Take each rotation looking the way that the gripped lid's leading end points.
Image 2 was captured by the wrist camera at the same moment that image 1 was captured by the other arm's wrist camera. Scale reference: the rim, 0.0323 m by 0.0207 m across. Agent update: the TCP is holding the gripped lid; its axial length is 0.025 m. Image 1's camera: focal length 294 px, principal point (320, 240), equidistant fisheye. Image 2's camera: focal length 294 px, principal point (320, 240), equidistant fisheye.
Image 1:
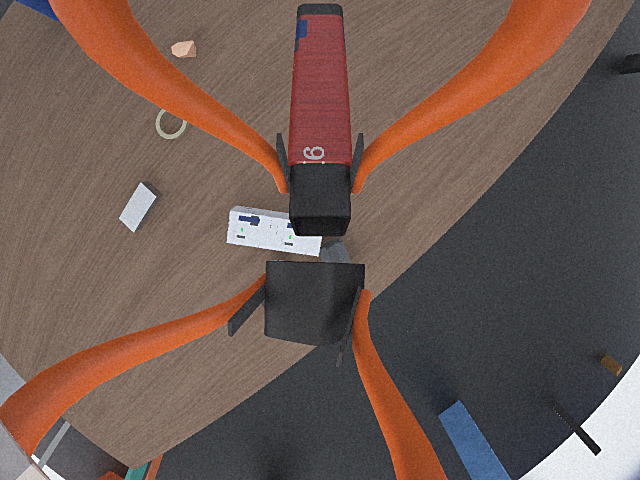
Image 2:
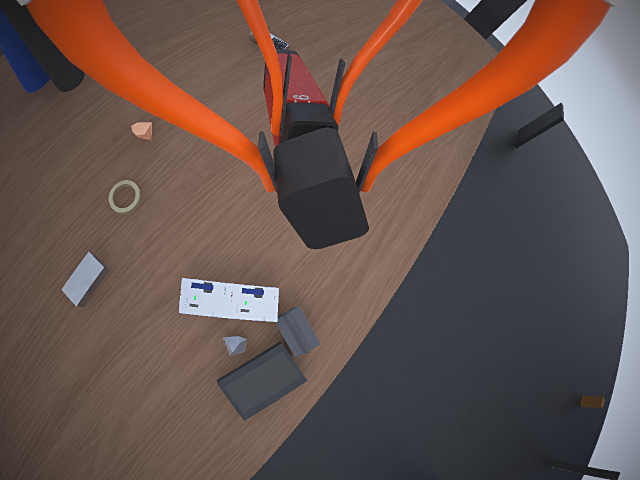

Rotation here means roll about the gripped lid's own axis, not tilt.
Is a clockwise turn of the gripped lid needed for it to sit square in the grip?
yes
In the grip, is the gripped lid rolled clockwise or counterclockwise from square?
counterclockwise
